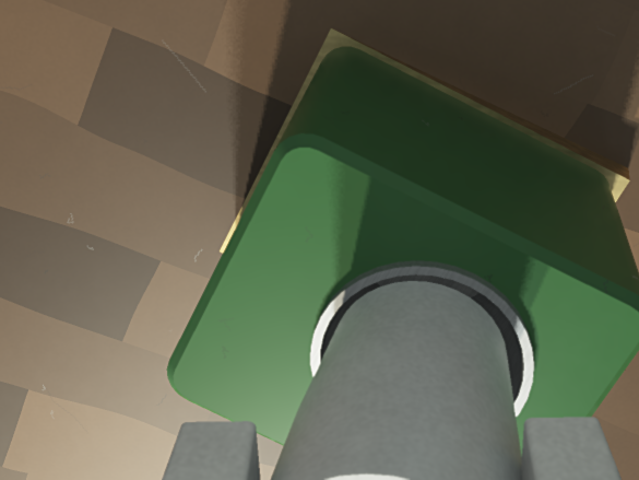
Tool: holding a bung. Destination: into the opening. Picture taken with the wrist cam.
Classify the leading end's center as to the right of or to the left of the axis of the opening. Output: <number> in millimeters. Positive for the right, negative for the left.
-0.4
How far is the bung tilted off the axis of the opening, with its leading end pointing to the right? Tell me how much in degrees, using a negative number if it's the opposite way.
2.0
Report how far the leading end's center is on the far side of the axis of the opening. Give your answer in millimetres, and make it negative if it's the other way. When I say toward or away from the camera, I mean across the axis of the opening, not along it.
-1.8
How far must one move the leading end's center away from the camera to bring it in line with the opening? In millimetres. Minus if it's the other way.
1.8
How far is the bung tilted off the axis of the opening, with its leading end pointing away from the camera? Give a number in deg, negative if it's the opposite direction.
-1.1
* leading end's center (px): (419, 357)
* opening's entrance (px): (421, 365)
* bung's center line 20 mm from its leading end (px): (404, 454)
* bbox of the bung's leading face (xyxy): [333, 281, 506, 429]
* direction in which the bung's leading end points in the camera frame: [0.13, -0.33, 0.93]
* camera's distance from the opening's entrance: 14.2 cm
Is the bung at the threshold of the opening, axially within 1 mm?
yes
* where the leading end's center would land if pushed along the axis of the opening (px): (419, 354)
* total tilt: 2.3°
